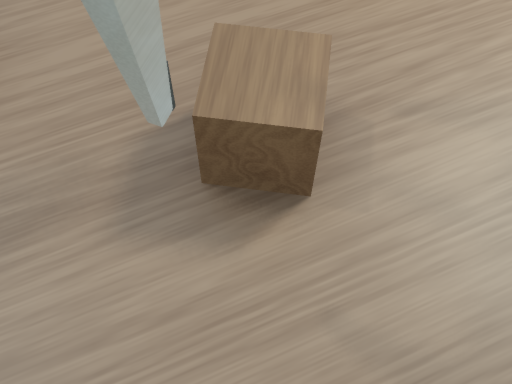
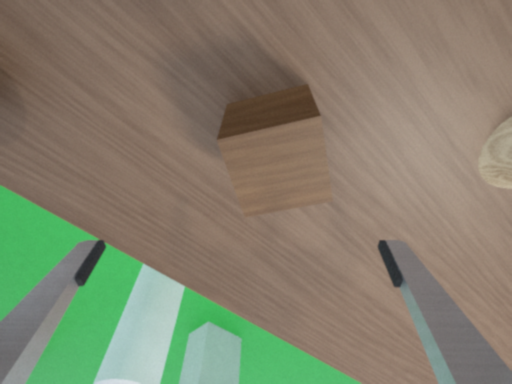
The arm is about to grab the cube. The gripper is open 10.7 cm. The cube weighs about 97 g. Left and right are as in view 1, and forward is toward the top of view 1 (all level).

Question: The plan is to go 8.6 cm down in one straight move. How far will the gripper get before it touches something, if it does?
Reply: All the way
